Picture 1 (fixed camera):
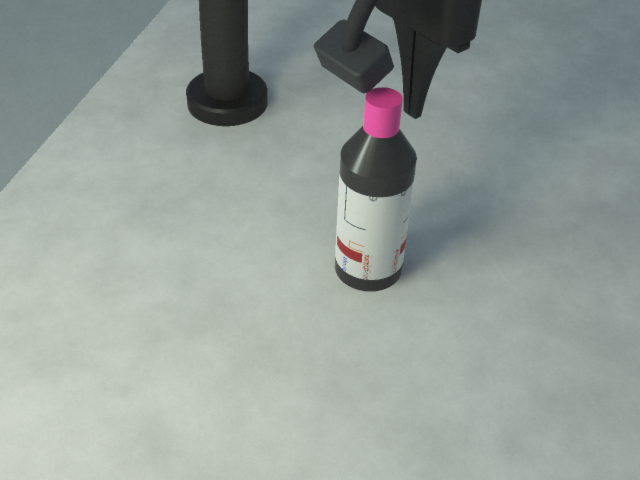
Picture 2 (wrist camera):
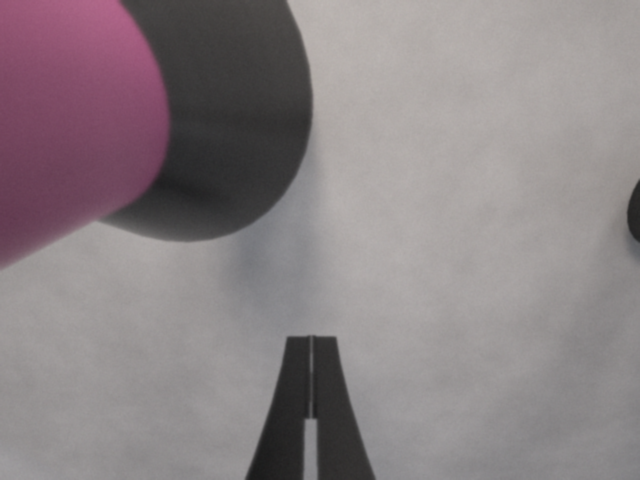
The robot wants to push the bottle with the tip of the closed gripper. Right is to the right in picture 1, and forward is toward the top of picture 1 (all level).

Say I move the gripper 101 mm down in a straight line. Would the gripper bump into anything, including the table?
Yes.
